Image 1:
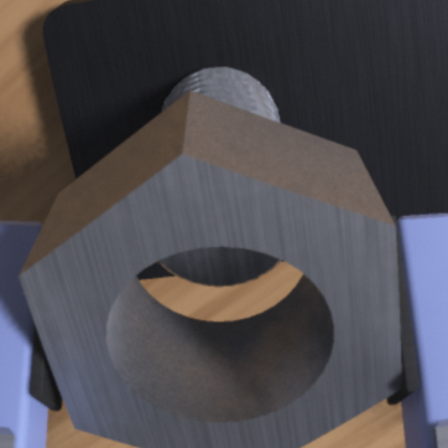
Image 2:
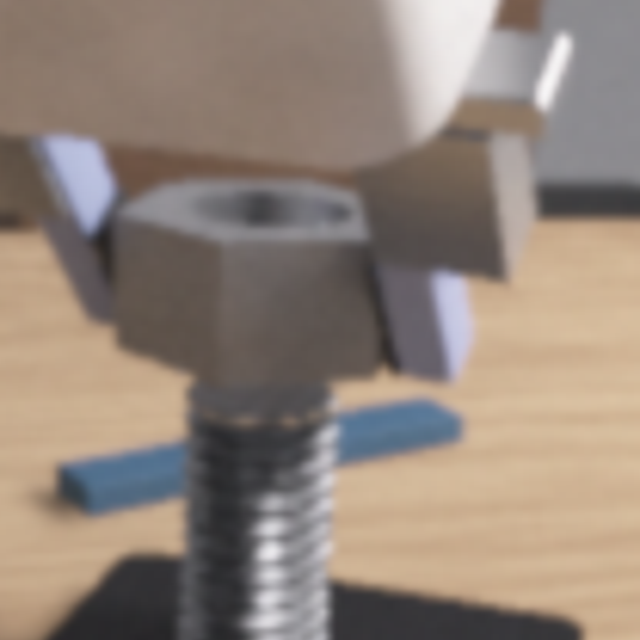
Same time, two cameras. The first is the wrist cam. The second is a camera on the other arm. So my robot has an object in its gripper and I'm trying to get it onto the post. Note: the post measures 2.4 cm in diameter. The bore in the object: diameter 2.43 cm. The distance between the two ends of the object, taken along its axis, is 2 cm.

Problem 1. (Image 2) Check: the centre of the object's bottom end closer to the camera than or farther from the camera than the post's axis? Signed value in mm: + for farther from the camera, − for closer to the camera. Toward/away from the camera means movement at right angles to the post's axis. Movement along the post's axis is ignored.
0.0

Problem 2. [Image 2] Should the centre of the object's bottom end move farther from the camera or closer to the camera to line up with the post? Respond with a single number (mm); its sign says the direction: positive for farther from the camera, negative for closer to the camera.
0.0
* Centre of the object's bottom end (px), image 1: (219, 248)
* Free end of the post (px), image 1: (219, 222)
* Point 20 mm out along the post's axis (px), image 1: (219, 302)
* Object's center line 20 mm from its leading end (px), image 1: (220, 341)
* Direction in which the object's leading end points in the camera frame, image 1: [-0.02, -0.25, 0.97]
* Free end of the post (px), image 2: (261, 390)
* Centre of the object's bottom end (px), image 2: (263, 343)
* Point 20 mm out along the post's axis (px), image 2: (266, 260)
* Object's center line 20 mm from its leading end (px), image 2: (268, 211)
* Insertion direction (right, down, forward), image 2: [-0.03, 0.89, 0.46]
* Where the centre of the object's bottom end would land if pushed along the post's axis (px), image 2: (261, 390)
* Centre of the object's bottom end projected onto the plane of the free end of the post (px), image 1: (219, 222)
